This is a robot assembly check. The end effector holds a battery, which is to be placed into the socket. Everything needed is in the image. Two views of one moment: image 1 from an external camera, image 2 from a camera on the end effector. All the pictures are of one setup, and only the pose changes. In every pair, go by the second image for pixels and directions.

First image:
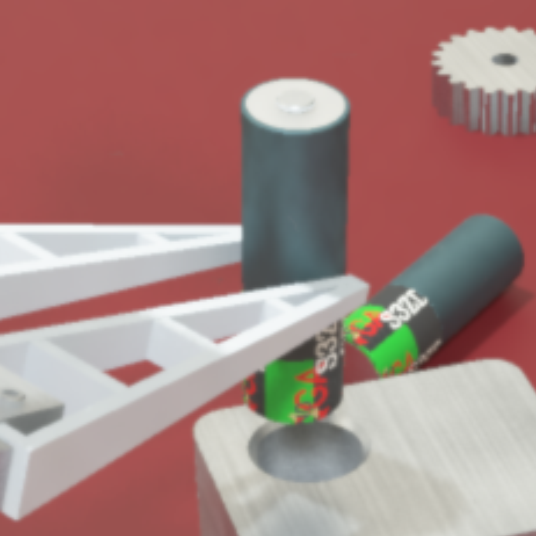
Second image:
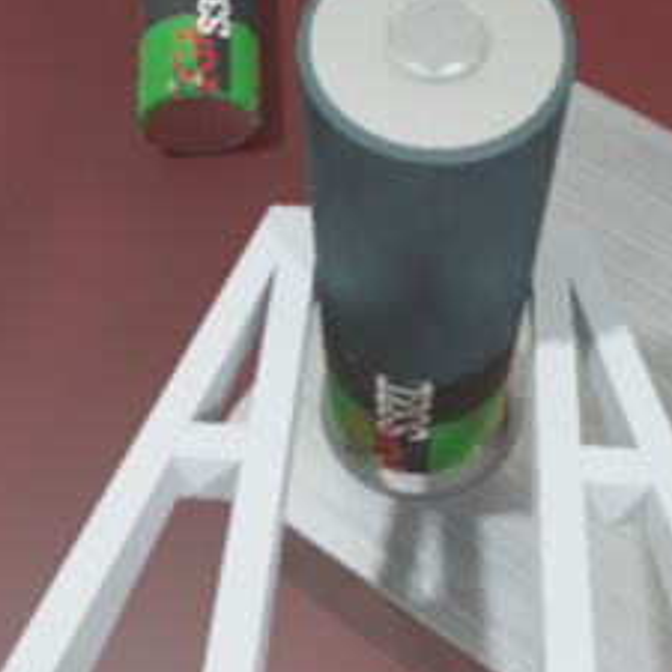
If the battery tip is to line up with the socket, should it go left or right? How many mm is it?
0 mm
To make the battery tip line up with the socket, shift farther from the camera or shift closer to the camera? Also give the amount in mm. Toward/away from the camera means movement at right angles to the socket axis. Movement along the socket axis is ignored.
farther, 5 mm
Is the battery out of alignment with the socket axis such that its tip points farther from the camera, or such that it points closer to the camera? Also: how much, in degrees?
0 deg
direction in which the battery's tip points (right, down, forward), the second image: [-0.02, 0.55, 0.83]

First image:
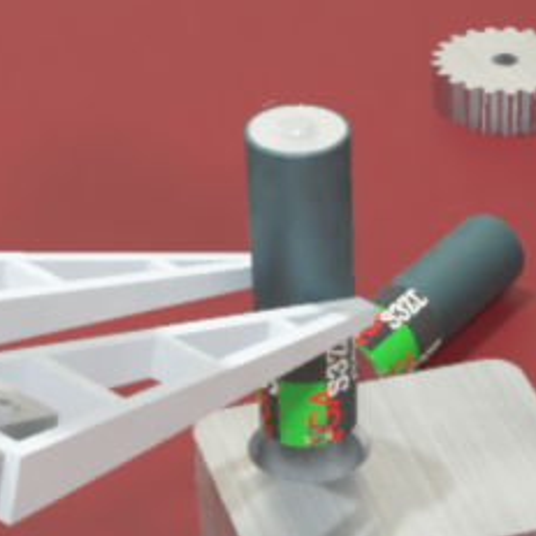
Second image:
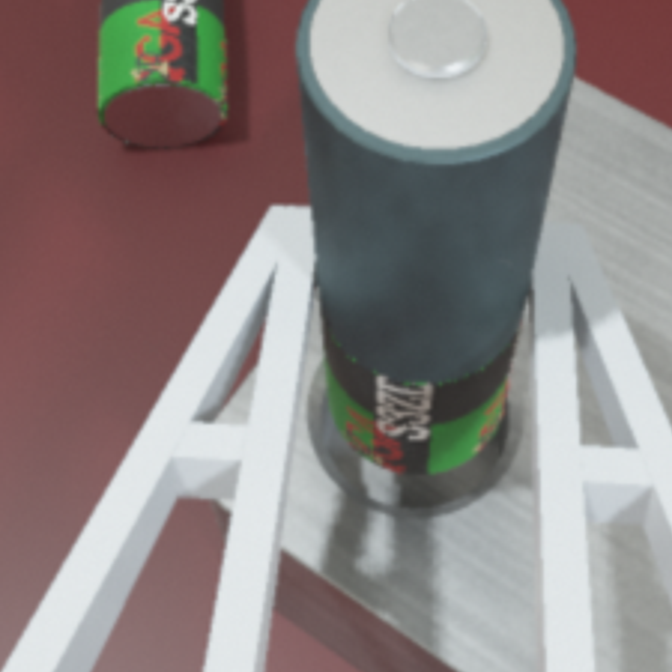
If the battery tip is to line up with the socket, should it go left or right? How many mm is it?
0 mm
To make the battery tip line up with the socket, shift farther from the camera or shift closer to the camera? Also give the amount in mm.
0 mm
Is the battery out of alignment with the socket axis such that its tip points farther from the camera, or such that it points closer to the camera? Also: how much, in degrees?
0 deg
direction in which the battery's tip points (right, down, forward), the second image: [-0.02, 0.55, 0.83]

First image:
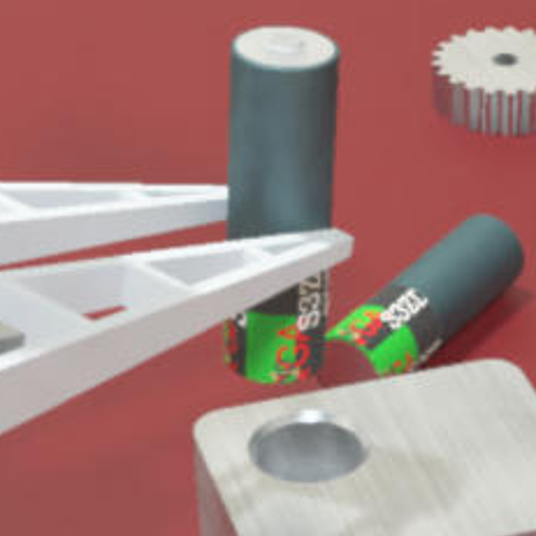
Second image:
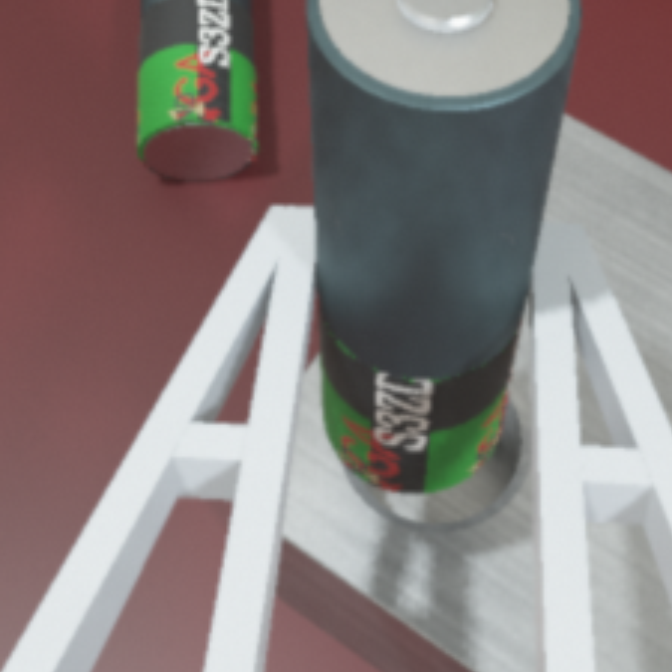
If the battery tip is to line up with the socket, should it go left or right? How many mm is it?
right, 3 mm
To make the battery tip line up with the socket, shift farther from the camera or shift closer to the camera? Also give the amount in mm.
farther, 6 mm
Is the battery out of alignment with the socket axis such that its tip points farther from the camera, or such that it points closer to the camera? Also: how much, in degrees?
closer, 5 deg
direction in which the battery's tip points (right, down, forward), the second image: [-0.04, 0.63, 0.78]

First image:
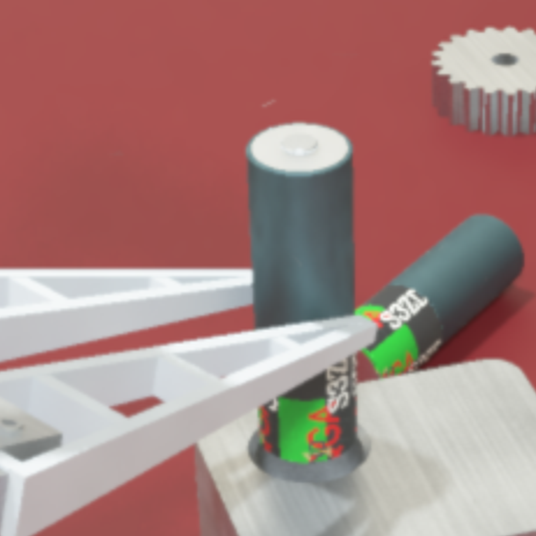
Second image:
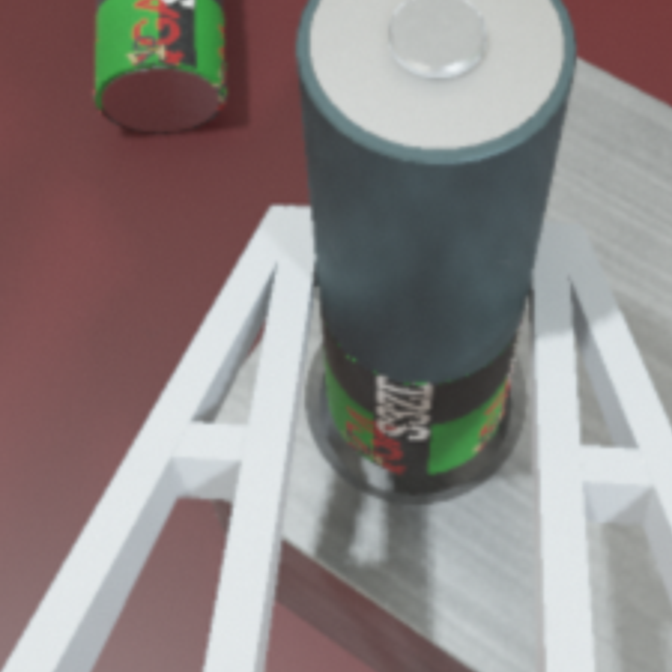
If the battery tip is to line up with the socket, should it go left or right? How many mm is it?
0 mm
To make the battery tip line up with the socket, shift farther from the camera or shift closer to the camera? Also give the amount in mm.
0 mm
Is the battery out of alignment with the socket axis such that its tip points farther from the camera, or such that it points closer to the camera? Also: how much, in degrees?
0 deg
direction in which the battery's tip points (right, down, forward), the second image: [-0.02, 0.55, 0.83]

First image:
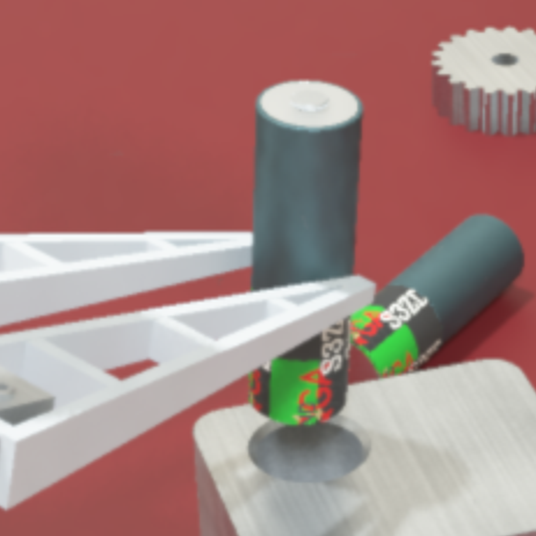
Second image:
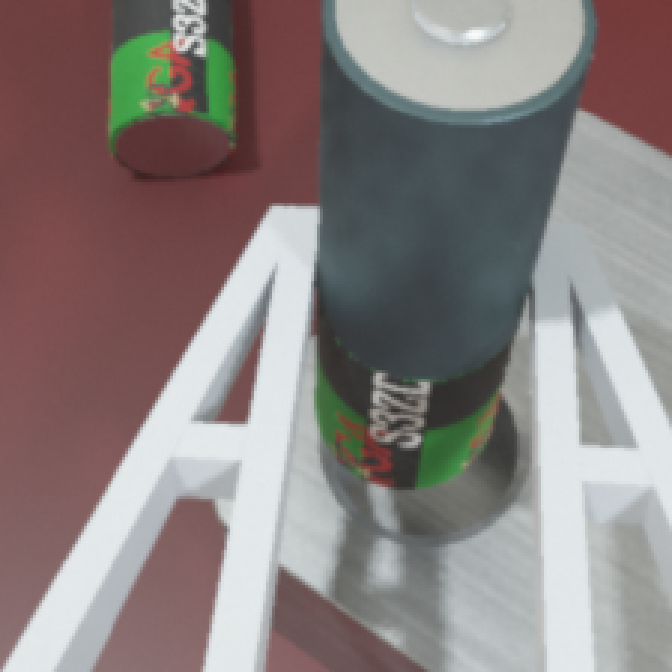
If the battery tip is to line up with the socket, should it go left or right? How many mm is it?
right, 3 mm
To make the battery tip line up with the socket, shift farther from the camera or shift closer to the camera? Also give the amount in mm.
0 mm
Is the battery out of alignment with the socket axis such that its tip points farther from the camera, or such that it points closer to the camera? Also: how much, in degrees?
closer, 3 deg
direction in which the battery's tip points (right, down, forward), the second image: [-0.07, 0.61, 0.79]
